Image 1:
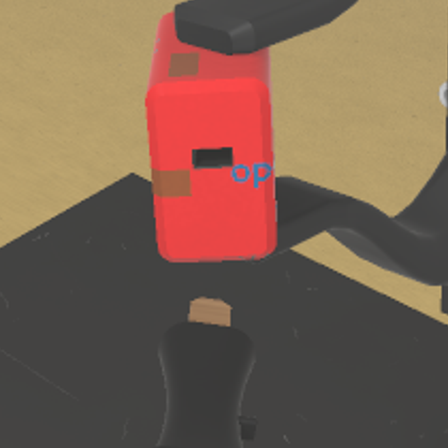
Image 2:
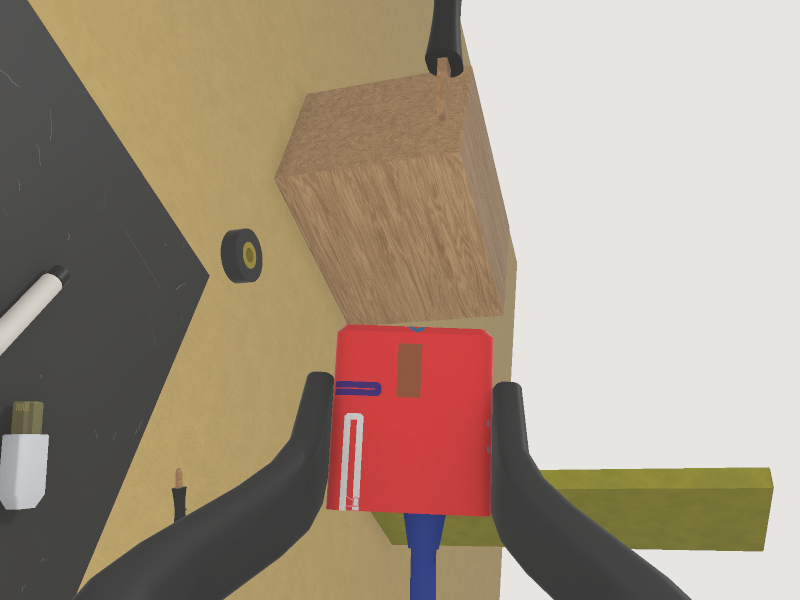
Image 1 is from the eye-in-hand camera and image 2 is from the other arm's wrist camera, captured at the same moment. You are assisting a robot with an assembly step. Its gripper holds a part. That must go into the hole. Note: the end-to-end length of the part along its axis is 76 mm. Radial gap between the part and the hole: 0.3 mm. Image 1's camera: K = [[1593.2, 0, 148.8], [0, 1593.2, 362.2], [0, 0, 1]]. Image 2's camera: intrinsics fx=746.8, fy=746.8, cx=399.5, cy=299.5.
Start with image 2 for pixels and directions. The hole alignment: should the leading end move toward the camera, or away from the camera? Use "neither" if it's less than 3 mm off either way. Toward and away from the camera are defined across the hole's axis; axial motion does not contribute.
neither

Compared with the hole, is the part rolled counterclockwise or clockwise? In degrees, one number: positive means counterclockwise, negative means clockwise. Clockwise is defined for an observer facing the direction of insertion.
-11.6

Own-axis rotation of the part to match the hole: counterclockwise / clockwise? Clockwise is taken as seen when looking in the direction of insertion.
counterclockwise

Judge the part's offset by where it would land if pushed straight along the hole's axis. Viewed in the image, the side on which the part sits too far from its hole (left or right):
Right

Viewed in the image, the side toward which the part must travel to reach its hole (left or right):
Left

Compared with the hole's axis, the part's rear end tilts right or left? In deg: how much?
right, 1.3°
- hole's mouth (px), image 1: [212, 158]
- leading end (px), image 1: [210, 302]
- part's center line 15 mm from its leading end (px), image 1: [206, 367]
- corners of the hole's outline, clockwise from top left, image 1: [193, 150], [230, 148], [231, 165], [194, 167]
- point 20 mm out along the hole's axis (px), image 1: [208, 221]
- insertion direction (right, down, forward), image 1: [0.06, -0.51, 0.86]
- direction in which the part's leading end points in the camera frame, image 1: [0.07, -0.49, 0.87]
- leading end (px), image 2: [441, 118]
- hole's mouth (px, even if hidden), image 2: [430, 334]
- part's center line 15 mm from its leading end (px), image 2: [445, 49]
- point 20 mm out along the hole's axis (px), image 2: [434, 230]
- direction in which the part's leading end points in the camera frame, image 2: [-0.06, 0.97, -0.24]
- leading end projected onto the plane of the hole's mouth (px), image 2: [434, 334]
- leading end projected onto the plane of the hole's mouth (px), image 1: [218, 153]
